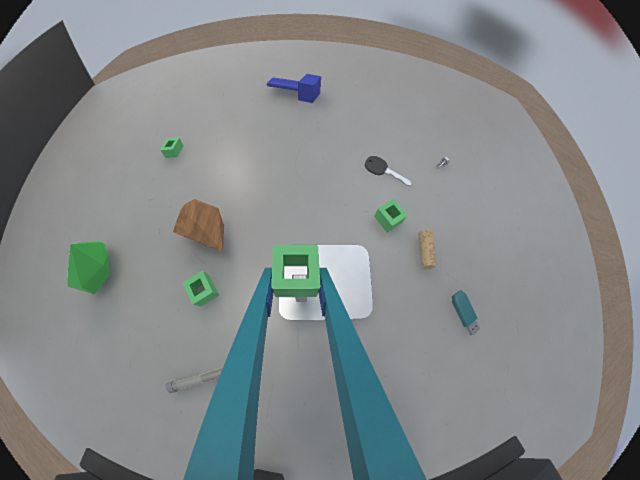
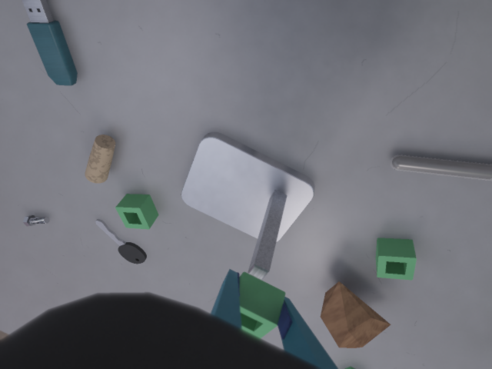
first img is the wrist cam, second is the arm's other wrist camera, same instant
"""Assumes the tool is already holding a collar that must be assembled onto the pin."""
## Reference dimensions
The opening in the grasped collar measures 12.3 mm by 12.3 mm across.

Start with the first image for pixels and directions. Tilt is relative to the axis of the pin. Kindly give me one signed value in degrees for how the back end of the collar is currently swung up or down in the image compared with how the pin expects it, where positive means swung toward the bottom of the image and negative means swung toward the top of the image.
-6°
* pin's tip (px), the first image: (299, 281)
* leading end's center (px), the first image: (295, 277)
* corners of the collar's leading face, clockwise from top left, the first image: (275, 258), (315, 258), (317, 297), (274, 297)
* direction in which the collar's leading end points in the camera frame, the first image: [-0.08, 0.47, 0.88]
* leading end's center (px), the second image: (256, 290)
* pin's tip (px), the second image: (258, 273)
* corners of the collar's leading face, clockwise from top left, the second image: (243, 270), (286, 292), (268, 308), (229, 288)
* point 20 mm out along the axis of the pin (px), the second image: (248, 308)
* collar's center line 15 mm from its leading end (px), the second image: (247, 319)
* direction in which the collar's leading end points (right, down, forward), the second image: [0.31, -0.65, 0.69]
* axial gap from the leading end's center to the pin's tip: 9.5 mm
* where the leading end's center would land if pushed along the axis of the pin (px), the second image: (260, 274)
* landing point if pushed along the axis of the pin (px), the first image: (296, 281)
